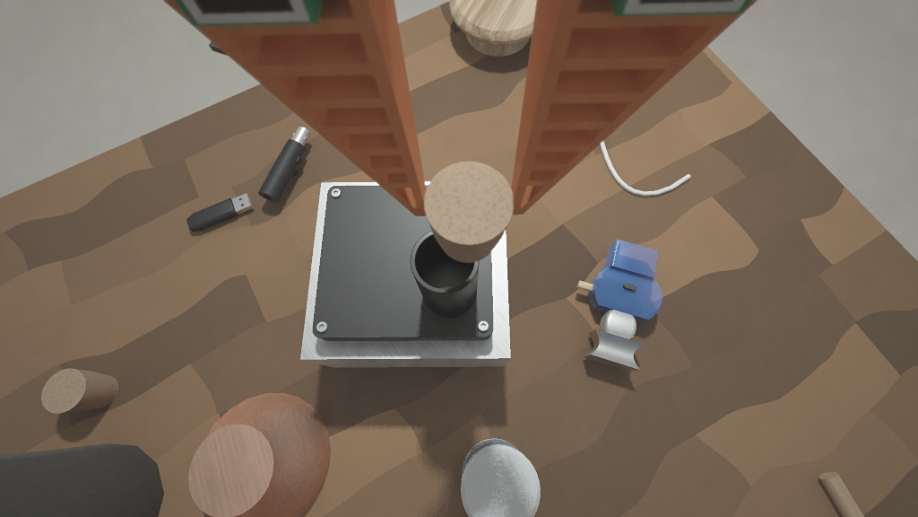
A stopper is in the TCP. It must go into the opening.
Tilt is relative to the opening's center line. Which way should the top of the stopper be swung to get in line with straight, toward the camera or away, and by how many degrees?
Away from the camera, 3°

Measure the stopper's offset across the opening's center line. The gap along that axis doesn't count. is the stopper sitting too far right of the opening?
yes

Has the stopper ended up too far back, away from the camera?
No
